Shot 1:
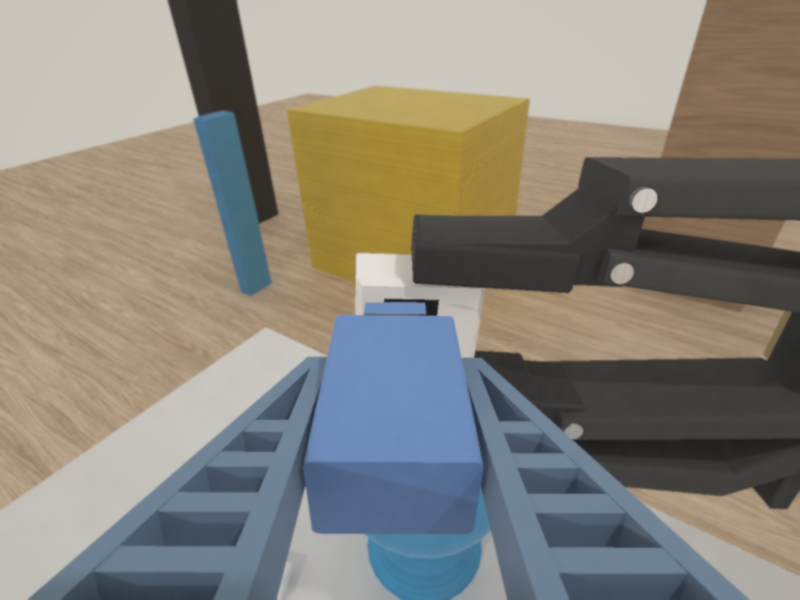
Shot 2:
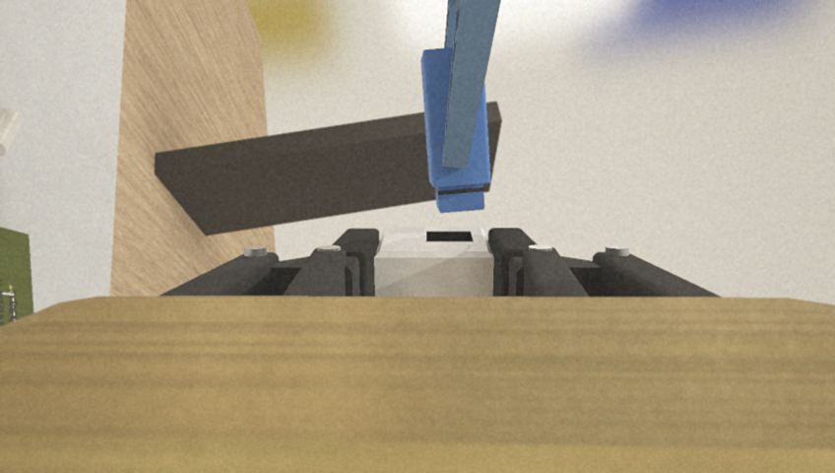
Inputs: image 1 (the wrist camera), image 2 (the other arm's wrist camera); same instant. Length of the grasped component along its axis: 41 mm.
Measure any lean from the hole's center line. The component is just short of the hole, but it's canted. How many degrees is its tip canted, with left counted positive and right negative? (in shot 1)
-5°
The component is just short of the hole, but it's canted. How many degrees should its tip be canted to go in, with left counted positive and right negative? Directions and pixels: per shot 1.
+5°
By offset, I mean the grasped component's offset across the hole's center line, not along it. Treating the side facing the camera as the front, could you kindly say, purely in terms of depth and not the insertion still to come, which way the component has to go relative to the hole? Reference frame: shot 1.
Toward the back
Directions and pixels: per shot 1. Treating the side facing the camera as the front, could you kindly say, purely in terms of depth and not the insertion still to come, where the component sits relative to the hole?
In front of it
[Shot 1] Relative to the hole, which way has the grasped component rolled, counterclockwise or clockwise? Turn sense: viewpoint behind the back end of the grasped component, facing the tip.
counterclockwise
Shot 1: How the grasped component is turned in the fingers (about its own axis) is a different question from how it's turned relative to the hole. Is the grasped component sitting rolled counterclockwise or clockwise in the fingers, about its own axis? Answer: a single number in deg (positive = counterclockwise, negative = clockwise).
0
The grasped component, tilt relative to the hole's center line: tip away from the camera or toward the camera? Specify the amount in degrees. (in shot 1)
toward, 3°
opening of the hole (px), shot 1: (409, 323)
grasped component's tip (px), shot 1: (394, 326)
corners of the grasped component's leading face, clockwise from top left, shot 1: (366, 302), (423, 302), (421, 348), (368, 348)
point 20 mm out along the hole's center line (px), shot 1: (420, 376)
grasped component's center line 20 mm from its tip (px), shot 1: (394, 390)
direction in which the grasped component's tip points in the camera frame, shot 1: [0.00, -0.51, 0.86]
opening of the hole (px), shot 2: (449, 236)
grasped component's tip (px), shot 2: (459, 209)
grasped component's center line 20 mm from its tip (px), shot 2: (455, 134)
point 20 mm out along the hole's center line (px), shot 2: (449, 161)
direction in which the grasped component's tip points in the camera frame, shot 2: [0.08, 0.98, 0.17]
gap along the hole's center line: 7 mm
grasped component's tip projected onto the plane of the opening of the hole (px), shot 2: (459, 232)
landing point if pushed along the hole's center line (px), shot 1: (392, 311)
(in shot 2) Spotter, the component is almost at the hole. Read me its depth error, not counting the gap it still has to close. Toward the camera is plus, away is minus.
-4 mm
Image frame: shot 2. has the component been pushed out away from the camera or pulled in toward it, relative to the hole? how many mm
pushed out away from the camera, 4 mm
